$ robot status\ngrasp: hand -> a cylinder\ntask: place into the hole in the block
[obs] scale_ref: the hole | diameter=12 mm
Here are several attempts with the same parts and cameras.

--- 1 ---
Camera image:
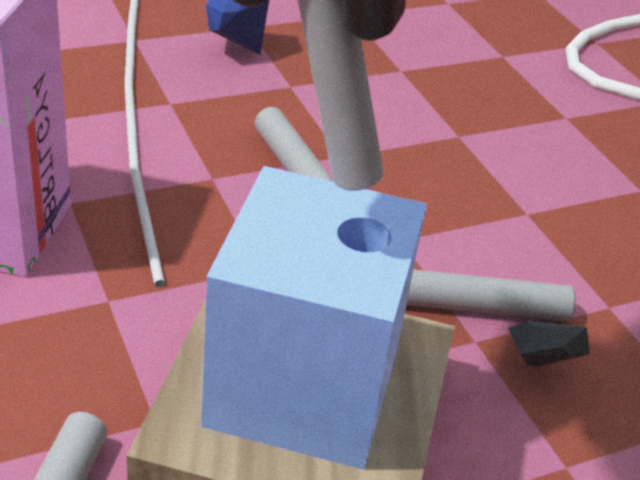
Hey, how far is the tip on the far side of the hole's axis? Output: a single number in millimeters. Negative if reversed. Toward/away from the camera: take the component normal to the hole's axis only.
-4.0

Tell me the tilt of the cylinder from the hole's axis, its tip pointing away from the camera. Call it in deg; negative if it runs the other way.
-6
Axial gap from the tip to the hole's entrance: 17.1 mm

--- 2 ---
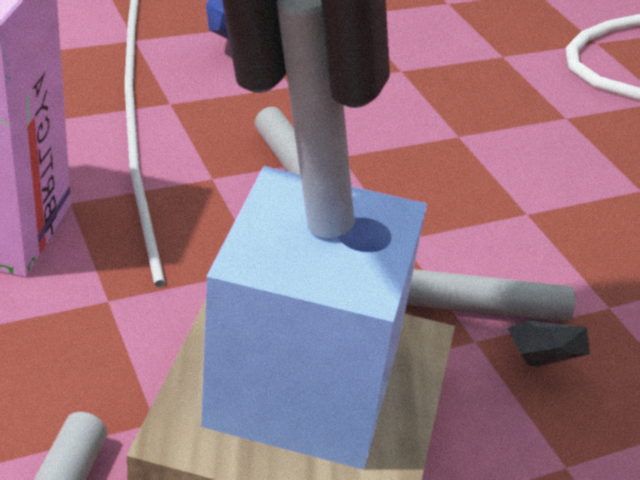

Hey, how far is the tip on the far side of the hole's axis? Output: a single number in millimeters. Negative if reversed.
0.6

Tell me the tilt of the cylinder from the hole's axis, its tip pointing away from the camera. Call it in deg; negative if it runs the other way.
4
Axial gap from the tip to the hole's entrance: 1.0 mm

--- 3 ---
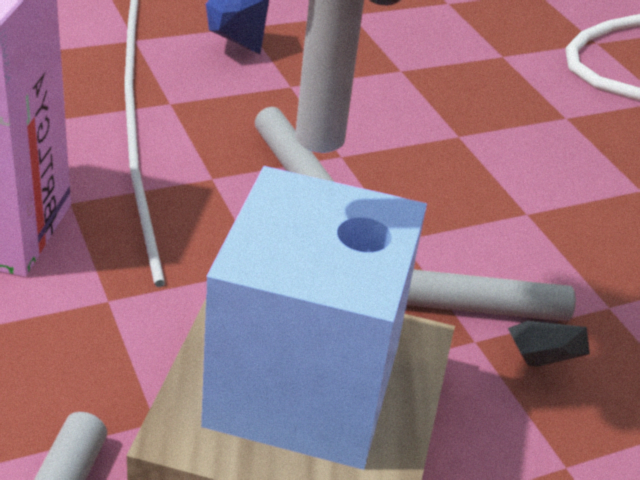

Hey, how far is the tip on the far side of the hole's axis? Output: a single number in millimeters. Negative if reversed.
4.5

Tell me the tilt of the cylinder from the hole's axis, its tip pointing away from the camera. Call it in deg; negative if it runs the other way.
0
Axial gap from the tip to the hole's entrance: 19.7 mm

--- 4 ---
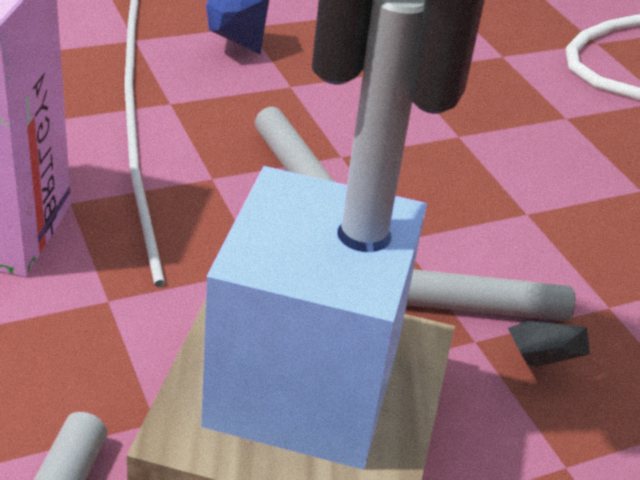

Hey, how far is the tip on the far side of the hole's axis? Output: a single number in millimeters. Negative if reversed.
0.0

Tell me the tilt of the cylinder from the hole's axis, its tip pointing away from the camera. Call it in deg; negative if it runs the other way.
0
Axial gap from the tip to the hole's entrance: 1.4 mm

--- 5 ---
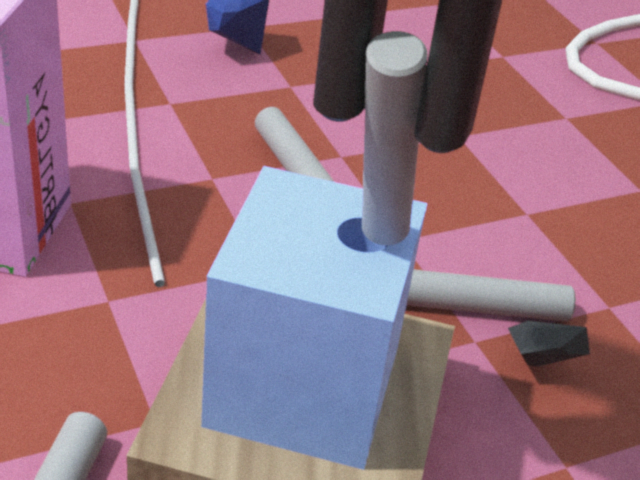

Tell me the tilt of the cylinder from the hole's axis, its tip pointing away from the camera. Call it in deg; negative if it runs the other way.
19
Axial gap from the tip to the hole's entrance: 2.9 mm

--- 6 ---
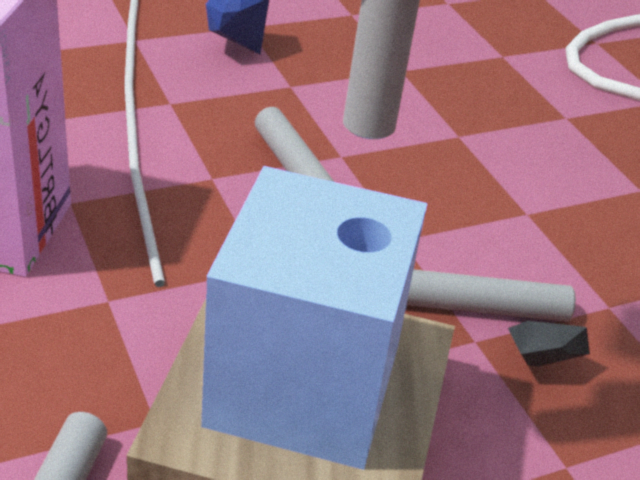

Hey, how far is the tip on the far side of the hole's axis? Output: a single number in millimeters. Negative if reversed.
-4.3

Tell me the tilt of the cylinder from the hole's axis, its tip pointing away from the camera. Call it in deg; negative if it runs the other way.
-4
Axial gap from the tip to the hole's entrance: 30.1 mm

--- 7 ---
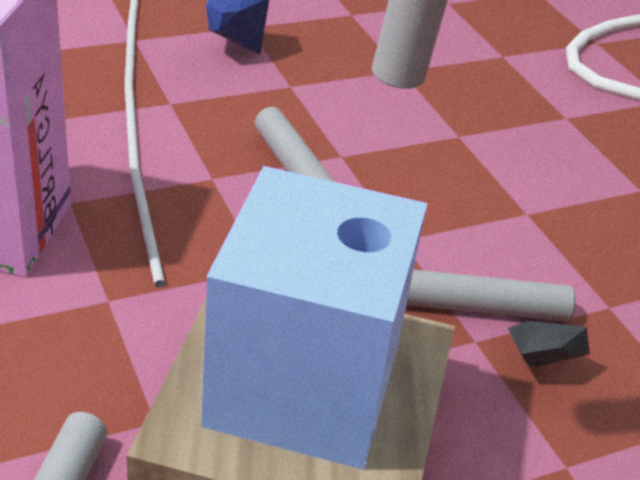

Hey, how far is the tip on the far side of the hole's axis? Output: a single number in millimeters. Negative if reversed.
-0.8

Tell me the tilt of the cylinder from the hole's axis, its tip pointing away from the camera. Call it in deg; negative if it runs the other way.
-3
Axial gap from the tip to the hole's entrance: 40.1 mm

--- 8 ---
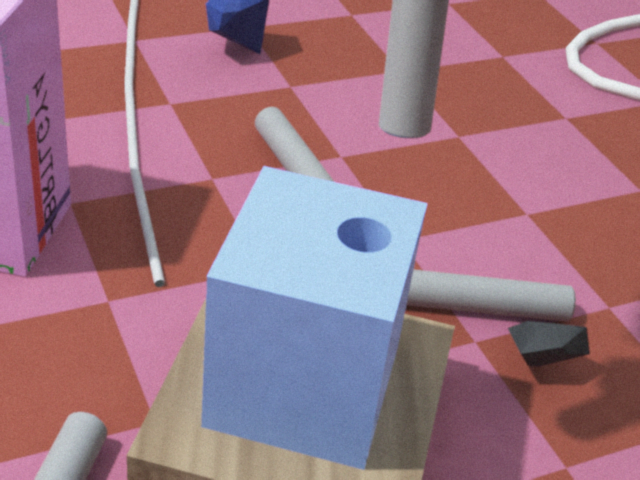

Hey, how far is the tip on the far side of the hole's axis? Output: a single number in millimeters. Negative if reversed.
-2.0

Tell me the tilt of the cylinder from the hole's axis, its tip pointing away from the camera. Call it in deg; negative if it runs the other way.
-13
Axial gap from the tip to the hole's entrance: 29.2 mm
